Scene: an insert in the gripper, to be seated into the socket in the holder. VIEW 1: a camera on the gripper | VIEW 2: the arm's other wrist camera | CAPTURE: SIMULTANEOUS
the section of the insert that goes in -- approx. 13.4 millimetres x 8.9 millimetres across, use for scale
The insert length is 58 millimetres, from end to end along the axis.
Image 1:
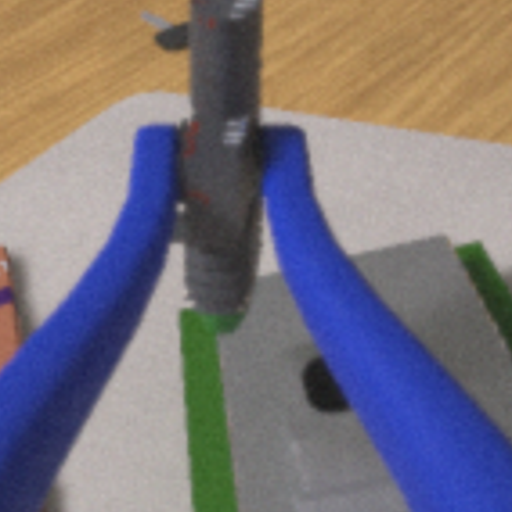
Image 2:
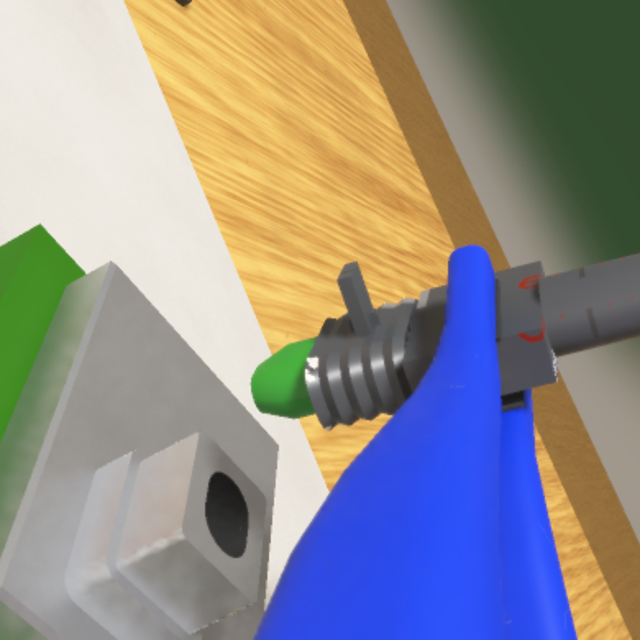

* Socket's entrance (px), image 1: (333, 382)
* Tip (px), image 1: (224, 316)
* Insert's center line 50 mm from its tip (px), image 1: (226, 48)
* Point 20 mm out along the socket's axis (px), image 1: (312, 288)
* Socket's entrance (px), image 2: (227, 513)
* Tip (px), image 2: (261, 388)
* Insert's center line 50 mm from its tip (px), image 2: (603, 303)
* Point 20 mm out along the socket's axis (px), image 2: (341, 457)
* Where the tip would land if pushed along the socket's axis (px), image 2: (167, 437)
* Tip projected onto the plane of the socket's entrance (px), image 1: (244, 391)

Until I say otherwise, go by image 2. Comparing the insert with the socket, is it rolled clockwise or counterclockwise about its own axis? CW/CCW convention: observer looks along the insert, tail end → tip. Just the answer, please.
Clockwise

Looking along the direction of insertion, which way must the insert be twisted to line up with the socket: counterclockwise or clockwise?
counterclockwise

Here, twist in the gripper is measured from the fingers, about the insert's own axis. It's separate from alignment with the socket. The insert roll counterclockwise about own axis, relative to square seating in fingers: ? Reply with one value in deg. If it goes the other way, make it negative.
-9

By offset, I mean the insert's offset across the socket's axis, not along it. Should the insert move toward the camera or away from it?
away

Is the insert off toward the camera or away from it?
toward

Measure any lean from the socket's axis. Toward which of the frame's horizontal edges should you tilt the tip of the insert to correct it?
Toward the bottom edge

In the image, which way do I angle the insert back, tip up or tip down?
Tip down

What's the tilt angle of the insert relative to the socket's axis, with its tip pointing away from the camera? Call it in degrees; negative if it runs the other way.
-3

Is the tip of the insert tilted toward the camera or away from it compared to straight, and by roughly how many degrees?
Toward the camera, 3°

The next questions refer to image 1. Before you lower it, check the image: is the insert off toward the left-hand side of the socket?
Yes

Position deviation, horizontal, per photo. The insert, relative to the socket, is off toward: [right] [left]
Left
